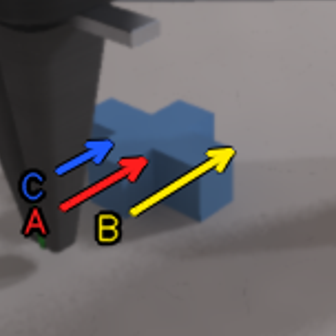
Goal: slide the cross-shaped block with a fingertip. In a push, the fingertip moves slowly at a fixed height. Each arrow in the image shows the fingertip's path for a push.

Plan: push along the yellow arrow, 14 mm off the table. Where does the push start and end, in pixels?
From (133, 212) to (229, 151)

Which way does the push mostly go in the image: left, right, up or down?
right

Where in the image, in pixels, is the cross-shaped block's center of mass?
(153, 156)

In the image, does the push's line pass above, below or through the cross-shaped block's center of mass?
Below it

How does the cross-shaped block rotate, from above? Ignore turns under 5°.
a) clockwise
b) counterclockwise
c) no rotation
b
